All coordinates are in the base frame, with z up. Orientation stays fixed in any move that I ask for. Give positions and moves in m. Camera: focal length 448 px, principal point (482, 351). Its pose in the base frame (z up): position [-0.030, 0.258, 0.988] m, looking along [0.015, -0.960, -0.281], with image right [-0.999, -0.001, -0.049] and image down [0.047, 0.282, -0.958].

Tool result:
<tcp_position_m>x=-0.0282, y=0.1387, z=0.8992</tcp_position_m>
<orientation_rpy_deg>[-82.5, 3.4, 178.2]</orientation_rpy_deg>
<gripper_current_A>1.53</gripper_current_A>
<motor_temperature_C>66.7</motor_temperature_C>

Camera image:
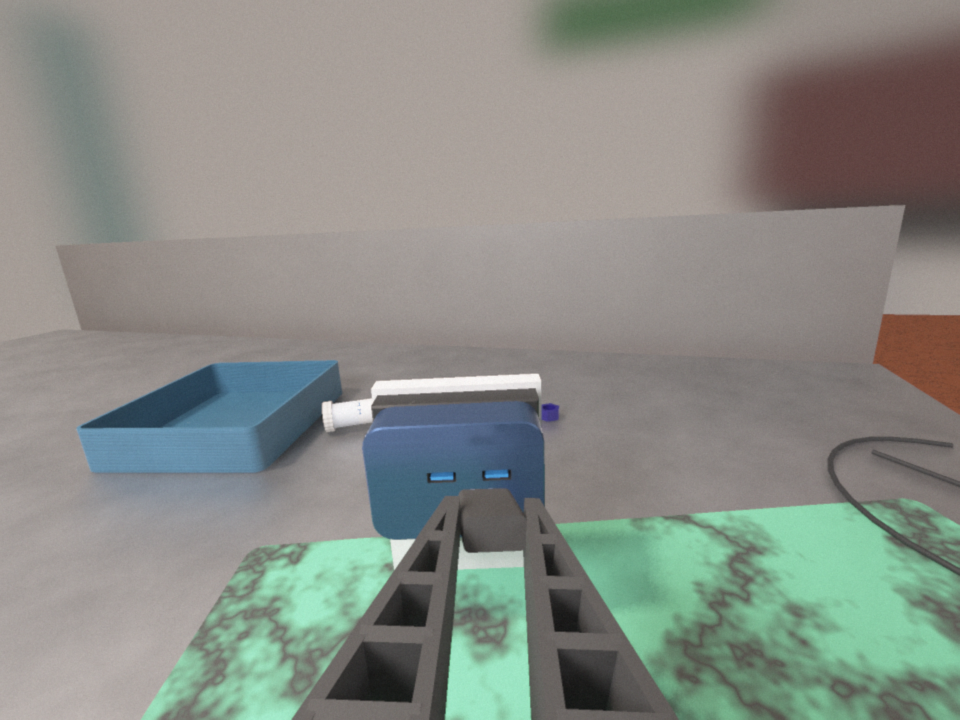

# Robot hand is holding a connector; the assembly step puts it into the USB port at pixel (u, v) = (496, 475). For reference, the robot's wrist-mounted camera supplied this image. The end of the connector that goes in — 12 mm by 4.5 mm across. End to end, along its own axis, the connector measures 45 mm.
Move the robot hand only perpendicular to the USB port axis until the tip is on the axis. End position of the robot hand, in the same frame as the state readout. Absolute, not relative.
x=-0.0343, y=0.1387, z=0.8937
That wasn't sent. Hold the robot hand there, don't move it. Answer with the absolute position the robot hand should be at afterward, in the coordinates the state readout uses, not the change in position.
x=-0.0282, y=0.1387, z=0.8992
